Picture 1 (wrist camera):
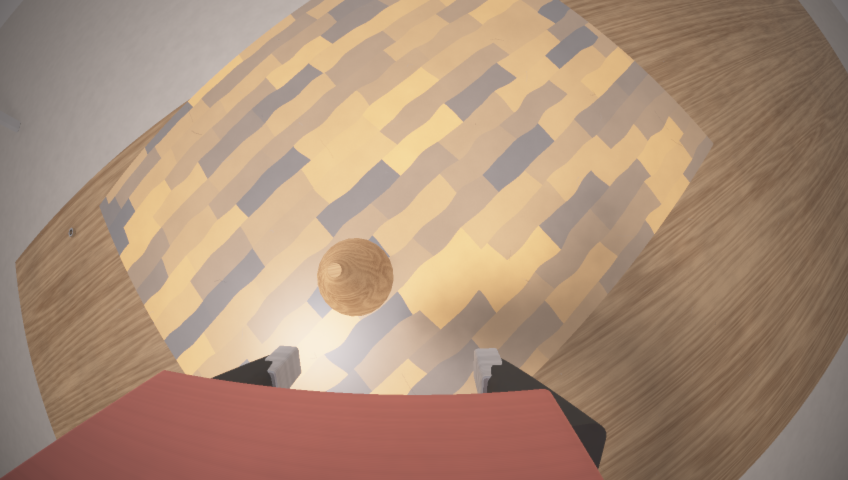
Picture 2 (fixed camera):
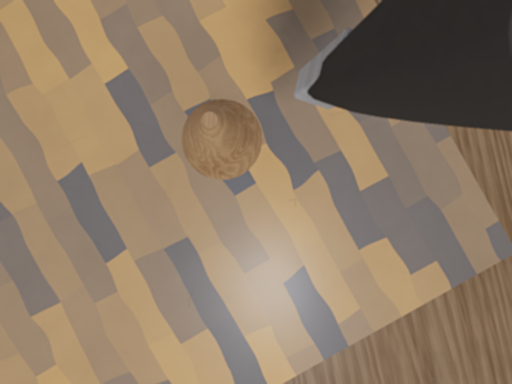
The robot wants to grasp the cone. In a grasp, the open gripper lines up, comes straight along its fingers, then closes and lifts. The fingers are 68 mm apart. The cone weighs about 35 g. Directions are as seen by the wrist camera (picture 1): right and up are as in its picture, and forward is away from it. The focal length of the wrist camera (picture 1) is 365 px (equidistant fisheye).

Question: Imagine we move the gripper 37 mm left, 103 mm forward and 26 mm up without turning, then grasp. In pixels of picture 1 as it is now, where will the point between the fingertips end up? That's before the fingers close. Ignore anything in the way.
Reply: (344, 273)

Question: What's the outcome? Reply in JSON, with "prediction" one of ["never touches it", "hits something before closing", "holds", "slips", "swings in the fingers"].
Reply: {"prediction": "holds"}

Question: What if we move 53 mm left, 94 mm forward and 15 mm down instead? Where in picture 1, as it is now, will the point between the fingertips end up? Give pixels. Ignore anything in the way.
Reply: (320, 335)

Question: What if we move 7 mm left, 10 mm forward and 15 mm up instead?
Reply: (367, 320)

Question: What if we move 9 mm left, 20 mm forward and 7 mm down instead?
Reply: (369, 363)

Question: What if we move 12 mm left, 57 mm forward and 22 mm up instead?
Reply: (371, 288)

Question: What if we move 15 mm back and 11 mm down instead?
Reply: (380, 404)

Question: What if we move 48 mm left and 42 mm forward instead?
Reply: (301, 332)

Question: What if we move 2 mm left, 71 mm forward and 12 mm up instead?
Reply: (394, 303)
